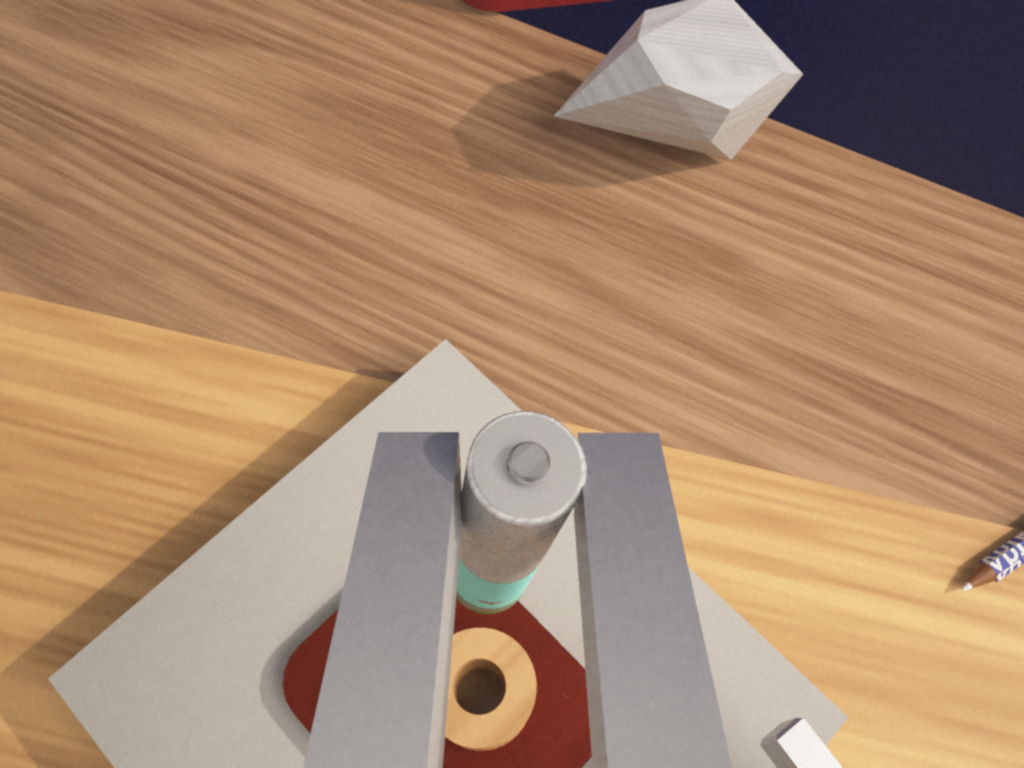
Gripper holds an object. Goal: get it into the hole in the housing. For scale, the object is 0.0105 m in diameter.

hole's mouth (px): (479, 686)

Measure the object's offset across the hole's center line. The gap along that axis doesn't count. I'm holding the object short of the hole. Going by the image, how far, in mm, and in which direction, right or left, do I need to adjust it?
2.9 mm, left

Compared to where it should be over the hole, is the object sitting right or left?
right
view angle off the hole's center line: 5°
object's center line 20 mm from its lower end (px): (501, 535)

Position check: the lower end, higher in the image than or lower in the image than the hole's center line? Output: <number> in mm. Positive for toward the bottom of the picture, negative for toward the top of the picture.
-6.6

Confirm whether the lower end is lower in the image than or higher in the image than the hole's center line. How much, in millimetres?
higher, 6.6 mm
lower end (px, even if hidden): (487, 573)
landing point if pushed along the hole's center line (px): (492, 655)

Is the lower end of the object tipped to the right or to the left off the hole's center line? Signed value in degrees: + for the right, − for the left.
-5

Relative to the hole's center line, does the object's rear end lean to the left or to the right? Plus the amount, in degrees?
right, 5°
